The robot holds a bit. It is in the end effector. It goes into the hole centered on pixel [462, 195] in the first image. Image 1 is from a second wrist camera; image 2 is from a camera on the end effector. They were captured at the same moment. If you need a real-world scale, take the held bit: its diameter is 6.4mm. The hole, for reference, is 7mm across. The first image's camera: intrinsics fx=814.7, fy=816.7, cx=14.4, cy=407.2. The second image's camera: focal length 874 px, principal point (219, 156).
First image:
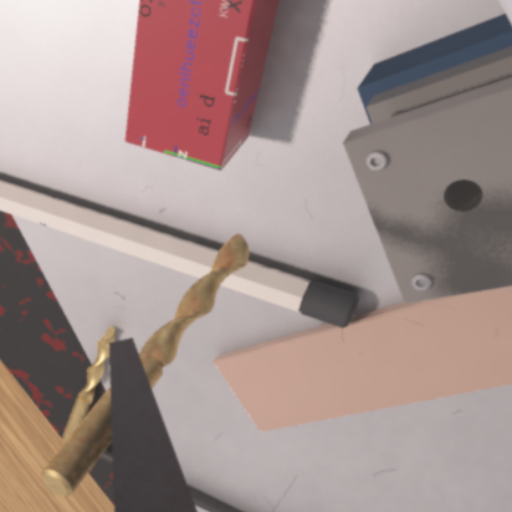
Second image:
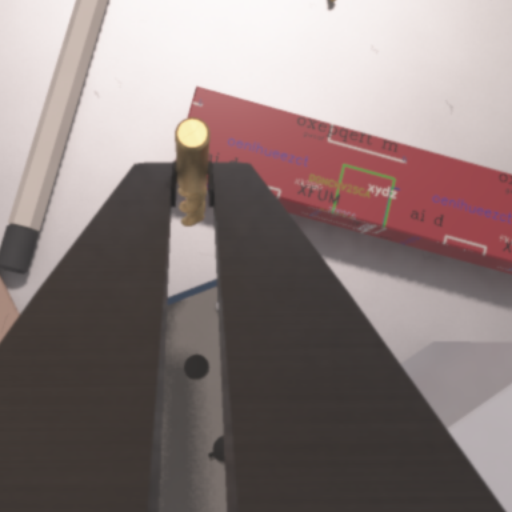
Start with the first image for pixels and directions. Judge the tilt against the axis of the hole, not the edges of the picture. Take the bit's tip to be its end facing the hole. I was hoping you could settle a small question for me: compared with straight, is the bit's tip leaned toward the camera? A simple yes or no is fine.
Yes
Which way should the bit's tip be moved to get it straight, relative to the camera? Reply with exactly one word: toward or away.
away
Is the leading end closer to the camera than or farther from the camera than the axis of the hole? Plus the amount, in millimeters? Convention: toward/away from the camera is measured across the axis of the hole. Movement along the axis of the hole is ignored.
farther, 17.7 mm
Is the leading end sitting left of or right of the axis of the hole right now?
left
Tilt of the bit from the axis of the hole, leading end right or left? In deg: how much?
right, 3°
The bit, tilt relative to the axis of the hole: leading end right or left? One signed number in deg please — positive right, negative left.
3
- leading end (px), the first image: (242, 246)
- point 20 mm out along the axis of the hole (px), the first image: (440, 247)
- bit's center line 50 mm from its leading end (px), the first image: (121, 399)
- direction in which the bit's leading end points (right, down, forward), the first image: [0.58, -0.66, 0.49]
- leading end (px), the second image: (192, 219)
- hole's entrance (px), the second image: (196, 367)
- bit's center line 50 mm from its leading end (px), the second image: (192, 166)
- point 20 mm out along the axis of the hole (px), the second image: (201, 369)
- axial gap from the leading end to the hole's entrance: 21.9 mm
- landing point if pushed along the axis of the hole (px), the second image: (188, 229)
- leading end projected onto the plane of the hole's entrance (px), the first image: (277, 195)
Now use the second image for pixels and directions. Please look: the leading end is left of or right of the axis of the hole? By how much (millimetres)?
left, 2.6 mm
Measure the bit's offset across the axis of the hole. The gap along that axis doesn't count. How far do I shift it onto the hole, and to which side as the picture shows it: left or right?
2.6 mm to the right
